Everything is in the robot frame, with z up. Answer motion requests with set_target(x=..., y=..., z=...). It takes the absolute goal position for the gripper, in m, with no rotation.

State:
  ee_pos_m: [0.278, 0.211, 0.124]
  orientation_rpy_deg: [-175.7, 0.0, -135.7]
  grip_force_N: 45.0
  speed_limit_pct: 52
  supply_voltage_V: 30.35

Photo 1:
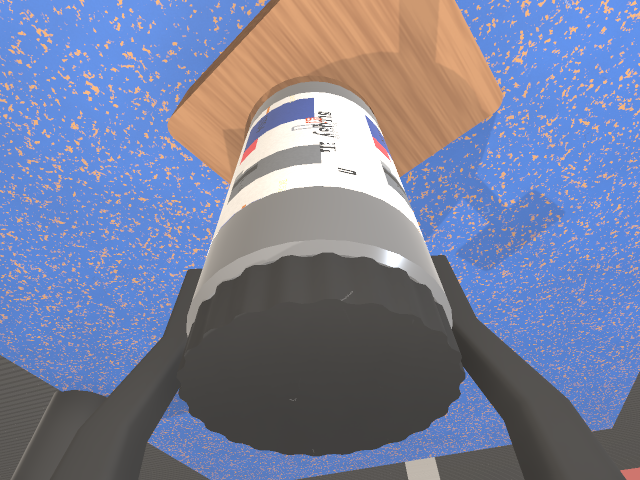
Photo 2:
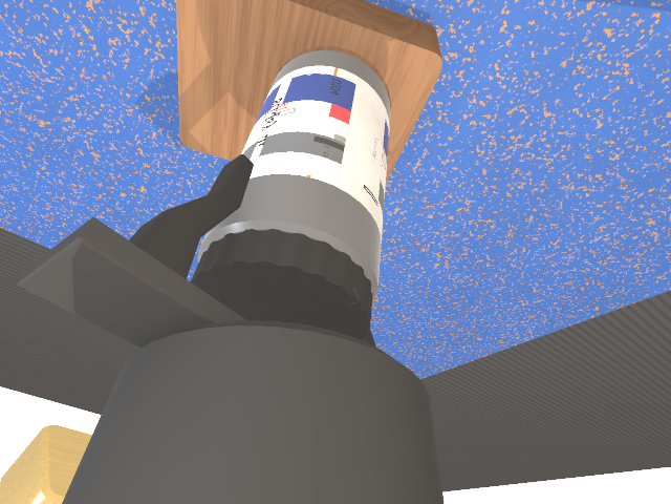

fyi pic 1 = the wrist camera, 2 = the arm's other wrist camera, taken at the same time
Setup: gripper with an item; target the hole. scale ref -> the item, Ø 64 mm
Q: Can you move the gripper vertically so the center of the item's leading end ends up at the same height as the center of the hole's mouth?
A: set_target(x=0.278, y=0.211, z=0.121)
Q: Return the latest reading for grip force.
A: 45.0 N
